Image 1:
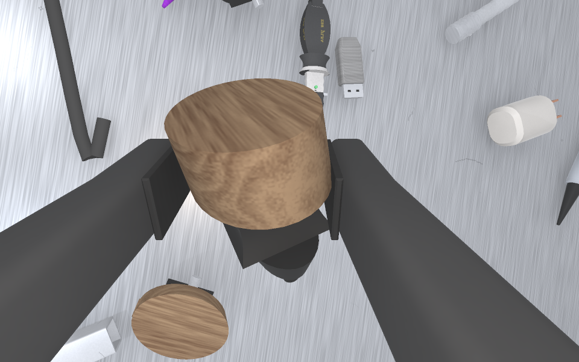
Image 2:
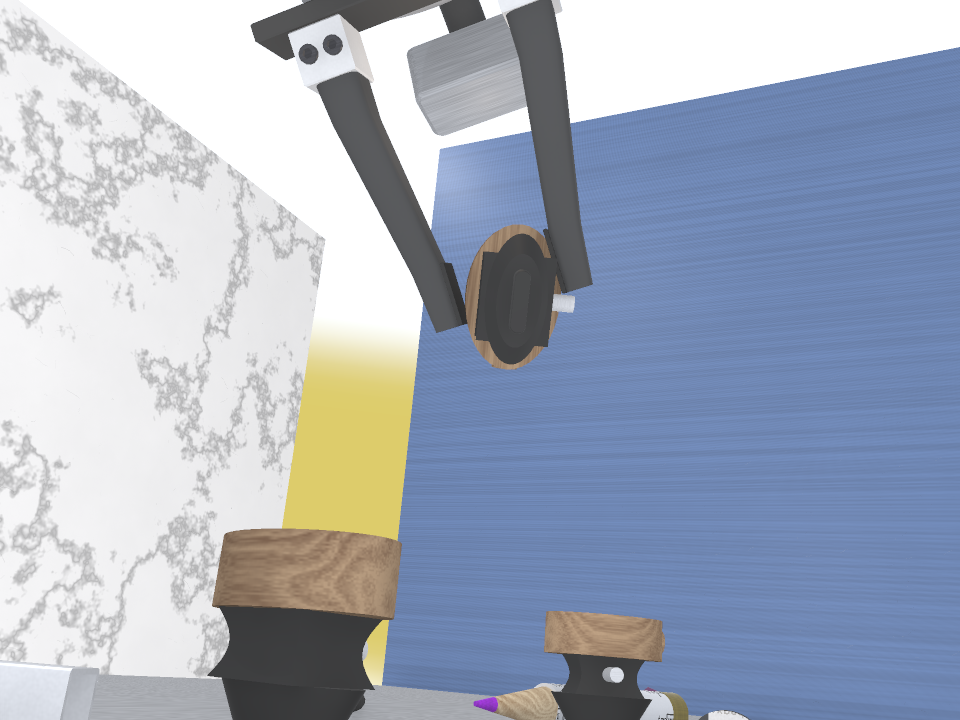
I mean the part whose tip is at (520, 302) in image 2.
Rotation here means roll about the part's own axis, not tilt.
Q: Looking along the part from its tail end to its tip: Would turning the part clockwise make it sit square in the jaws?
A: Yes

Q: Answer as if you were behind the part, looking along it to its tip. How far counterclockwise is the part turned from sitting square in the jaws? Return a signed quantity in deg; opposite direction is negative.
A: +24
